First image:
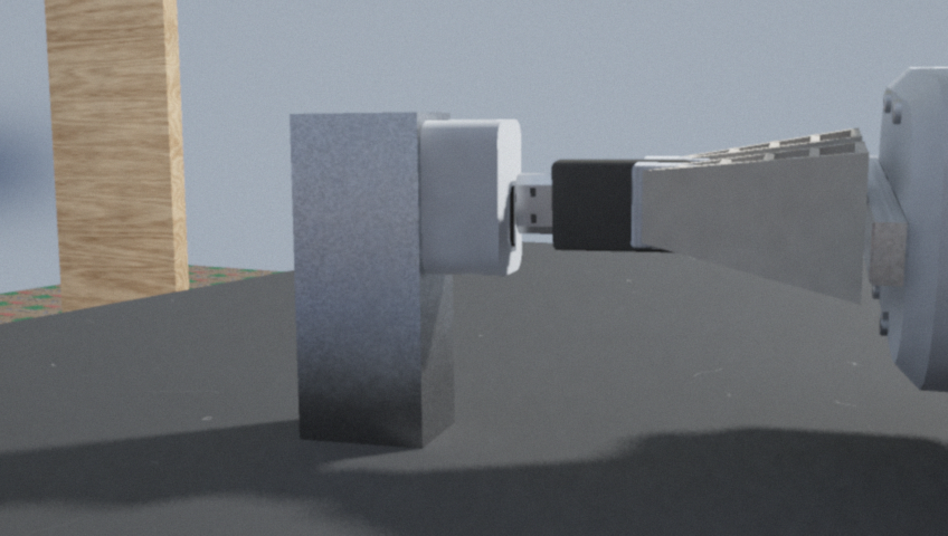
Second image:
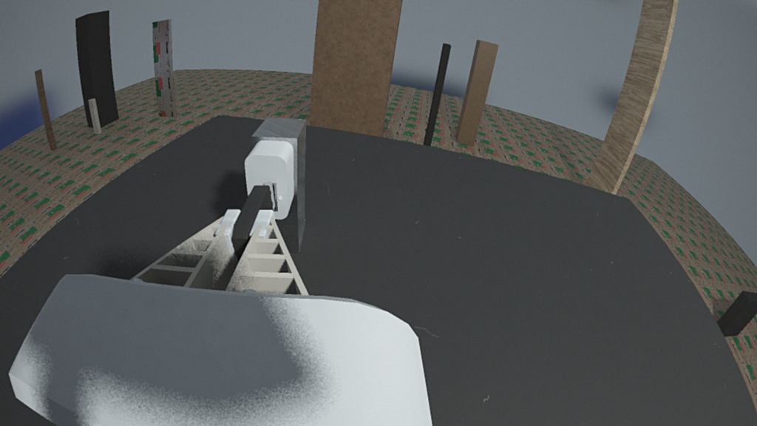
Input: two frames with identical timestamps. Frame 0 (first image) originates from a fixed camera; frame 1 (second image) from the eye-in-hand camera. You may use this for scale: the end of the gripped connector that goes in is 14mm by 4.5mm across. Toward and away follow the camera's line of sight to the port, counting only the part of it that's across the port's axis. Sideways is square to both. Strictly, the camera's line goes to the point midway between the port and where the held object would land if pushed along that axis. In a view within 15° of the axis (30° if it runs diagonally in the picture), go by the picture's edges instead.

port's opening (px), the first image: [511, 216]
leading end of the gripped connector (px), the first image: [517, 204]
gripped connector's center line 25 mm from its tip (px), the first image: [623, 205]
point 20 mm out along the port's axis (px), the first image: [595, 217]
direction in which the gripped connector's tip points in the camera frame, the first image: [-0.96, -0.03, 0.29]
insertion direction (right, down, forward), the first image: [-0.96, -0.03, 0.29]
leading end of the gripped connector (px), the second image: [269, 193]
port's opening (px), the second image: [270, 197]
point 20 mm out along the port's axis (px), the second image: [260, 221]
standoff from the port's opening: 1.5 mm
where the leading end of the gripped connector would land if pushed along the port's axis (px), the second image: [269, 192]
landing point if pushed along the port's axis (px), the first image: [511, 204]
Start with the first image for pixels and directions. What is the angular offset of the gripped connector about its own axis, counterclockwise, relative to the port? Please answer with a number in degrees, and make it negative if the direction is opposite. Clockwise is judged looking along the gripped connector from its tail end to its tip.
4
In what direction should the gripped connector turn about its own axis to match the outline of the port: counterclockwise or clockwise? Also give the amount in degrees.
clockwise, 4°
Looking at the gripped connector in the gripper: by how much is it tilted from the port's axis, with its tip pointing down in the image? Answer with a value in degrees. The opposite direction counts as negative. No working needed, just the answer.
0
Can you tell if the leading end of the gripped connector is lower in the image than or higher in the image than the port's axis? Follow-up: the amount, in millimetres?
higher, 3.0 mm
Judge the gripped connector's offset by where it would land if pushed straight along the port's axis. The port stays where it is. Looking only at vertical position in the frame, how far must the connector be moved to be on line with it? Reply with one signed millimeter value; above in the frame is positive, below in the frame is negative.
-3.0 mm
